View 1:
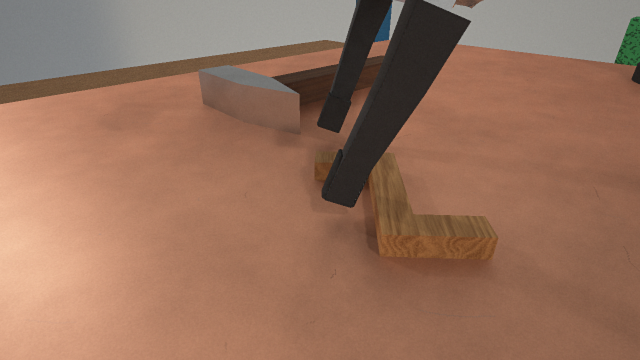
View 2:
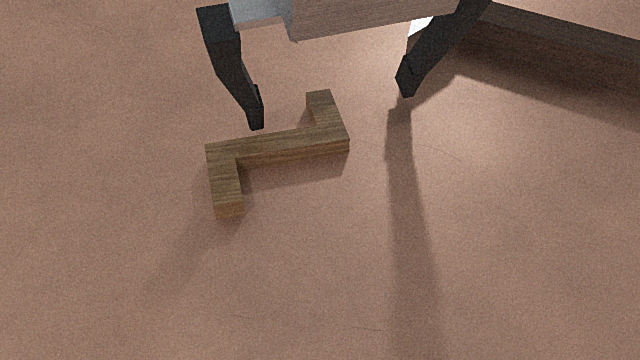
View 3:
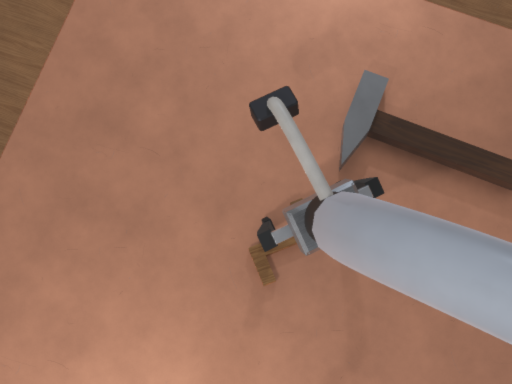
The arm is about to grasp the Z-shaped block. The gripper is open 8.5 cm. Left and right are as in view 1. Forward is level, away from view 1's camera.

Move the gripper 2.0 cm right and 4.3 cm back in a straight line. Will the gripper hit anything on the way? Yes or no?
Yes
